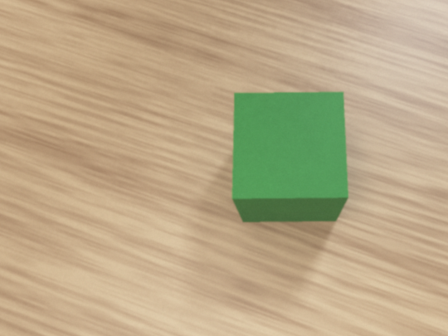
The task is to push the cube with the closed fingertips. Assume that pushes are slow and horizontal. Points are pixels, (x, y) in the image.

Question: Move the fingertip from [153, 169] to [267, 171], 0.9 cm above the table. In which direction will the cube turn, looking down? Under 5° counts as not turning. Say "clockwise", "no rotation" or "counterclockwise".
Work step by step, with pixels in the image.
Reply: In the image, it goes mostly right.
The center of mass is at [289, 162]. Projected to the push's height, it's at [289, 170].
The push's line passes through the center of mass.
Pushing right, through the center of mass, slides it with almost no turn.
Answer: no rotation
